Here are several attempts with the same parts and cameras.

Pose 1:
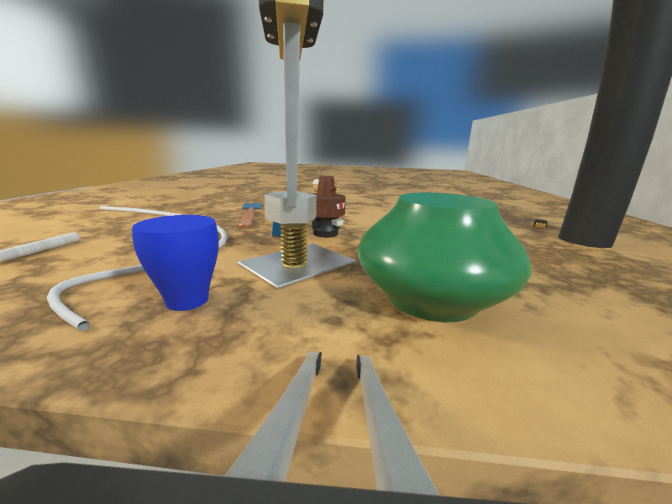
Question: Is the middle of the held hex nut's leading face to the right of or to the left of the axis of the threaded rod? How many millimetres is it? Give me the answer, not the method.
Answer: left, 2.3 mm

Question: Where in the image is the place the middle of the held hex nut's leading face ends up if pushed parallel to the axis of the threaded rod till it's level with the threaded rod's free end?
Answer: [291, 223]

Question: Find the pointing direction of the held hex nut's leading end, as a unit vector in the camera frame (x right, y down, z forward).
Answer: [-0.04, 0.95, 0.32]

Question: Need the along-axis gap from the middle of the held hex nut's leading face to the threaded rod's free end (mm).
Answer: 4.8 mm

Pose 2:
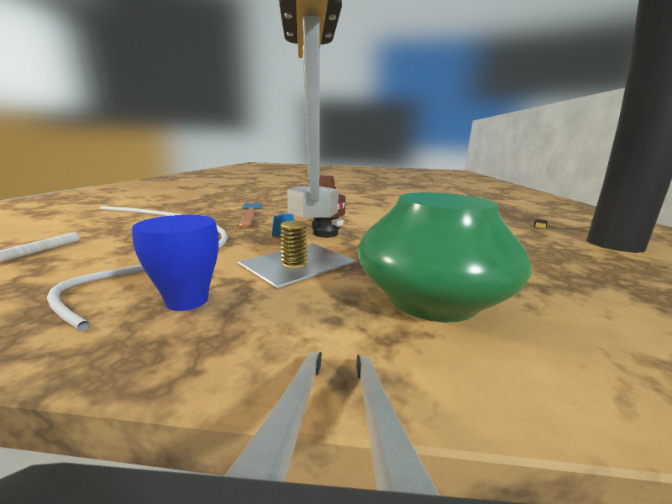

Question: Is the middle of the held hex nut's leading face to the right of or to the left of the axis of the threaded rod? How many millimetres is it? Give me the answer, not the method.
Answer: right, 17.0 mm

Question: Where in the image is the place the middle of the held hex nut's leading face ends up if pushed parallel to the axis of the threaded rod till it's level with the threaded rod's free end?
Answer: [313, 223]

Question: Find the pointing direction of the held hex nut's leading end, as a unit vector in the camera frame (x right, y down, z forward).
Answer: [-0.03, 0.95, 0.32]

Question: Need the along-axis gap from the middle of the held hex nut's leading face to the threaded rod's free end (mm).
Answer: 9.6 mm

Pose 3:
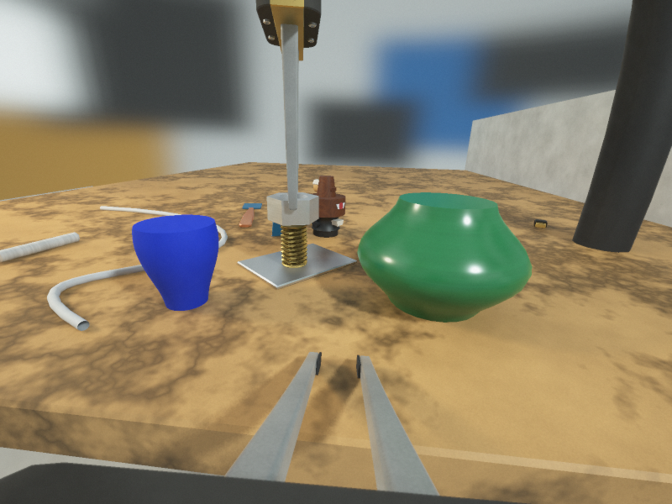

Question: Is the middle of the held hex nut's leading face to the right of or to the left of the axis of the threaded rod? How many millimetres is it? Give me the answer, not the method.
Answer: left, 0.1 mm

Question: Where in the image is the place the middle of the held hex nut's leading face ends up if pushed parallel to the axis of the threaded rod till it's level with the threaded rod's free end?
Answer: [293, 223]

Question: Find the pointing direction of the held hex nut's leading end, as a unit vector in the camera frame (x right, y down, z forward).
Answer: [-0.03, 0.94, 0.34]

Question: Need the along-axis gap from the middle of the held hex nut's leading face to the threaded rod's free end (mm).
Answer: 3.7 mm
